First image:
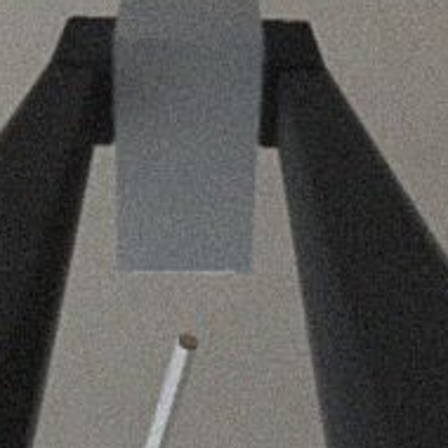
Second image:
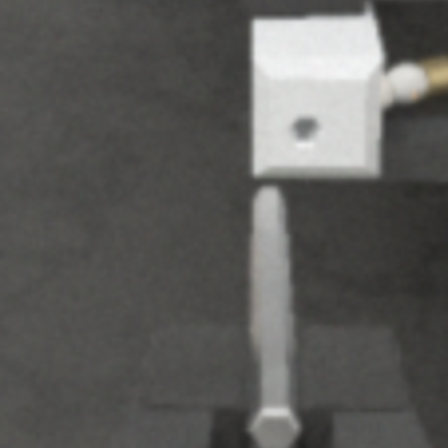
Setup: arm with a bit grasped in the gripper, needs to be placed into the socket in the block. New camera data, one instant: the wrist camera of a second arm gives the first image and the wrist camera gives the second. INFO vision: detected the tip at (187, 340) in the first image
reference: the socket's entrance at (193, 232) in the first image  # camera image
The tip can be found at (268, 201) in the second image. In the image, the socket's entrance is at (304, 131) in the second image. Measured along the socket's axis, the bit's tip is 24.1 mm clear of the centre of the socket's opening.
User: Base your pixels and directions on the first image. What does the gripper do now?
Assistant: Swing the bit's tail end 12.0° to the right, pivoting on its tip. Move the bit 5 mm nearer to the camera. Then slide it straight in.
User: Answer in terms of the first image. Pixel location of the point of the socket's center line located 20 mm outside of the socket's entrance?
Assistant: (190, 344)
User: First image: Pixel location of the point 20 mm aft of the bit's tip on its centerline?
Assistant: (159, 435)
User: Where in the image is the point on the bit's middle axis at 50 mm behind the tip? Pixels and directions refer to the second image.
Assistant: (271, 314)
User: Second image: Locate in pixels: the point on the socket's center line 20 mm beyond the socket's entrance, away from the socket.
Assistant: (309, 190)
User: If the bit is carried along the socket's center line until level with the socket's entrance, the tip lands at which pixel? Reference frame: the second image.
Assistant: (267, 128)
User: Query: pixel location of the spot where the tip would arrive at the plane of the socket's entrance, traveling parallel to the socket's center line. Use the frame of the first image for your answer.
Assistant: (190, 208)
